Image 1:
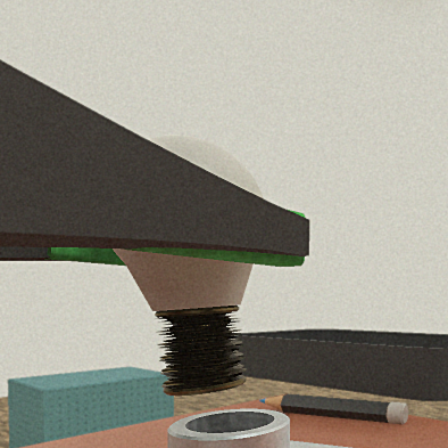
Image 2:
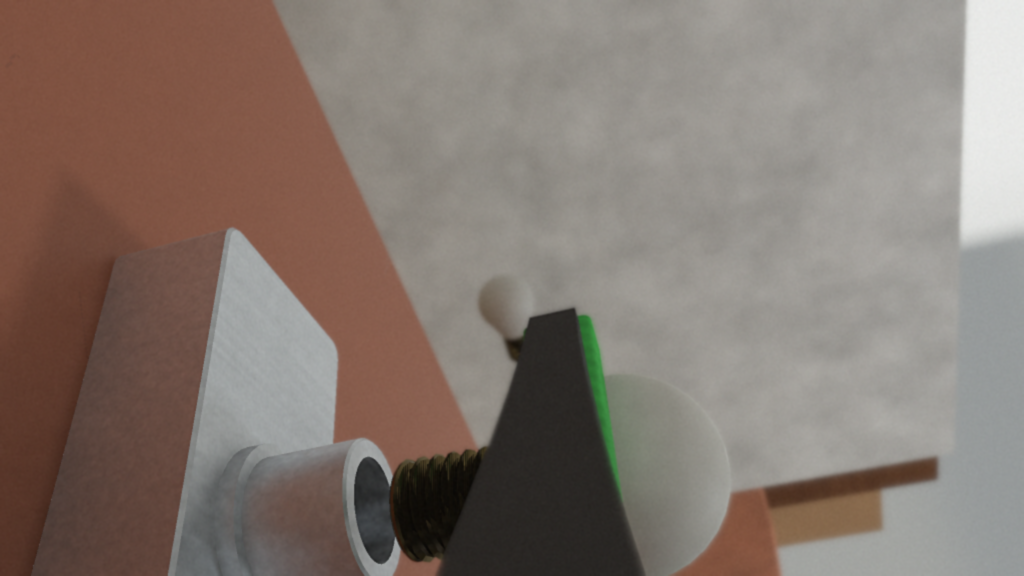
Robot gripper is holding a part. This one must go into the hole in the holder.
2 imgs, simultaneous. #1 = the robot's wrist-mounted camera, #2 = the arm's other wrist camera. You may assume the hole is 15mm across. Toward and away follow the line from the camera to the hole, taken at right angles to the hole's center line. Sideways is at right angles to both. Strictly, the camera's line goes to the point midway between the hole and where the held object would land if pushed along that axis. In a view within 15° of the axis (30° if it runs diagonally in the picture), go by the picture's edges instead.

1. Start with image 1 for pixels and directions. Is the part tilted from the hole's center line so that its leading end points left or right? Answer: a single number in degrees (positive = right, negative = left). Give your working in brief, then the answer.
Leading end at (206, 387)
30 mm back along its center line: (188, 215)
If it were straight, that would be at (204, 215)
The difference has a component of 15.8 px left
At about 6.37 px/mm, that's 15.8 / 6.37 = 2.5 mm
Its tail end leans asin(2.5 / 30) = 5° that way, so its leading end points right
So: 5
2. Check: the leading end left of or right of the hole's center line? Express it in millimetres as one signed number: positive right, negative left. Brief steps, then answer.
Leading end at (206, 387), hole at (231, 421)
Gap along the axis ≈ 6.4 mm
Pushed straight in, it lands at (206, 423)
Its miss has a component of 24.8 px left
Scale that way ≈ 6.08 px/mm
Offset = 24.8 / 6.08 = 4.1 mm
So: -4.1
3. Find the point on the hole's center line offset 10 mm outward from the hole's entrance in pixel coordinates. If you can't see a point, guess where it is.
(230, 365)
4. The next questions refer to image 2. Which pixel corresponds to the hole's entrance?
(375, 509)
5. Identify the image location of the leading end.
(410, 511)
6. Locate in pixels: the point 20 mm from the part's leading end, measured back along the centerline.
(551, 487)
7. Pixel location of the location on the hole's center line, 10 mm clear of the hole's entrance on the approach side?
(442, 496)
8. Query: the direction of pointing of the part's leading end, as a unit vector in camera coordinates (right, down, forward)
[-0.94, 0.22, 0.25]
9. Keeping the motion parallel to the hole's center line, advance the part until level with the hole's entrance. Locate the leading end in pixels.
(366, 519)
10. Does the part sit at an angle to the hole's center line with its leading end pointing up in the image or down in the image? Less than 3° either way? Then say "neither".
neither
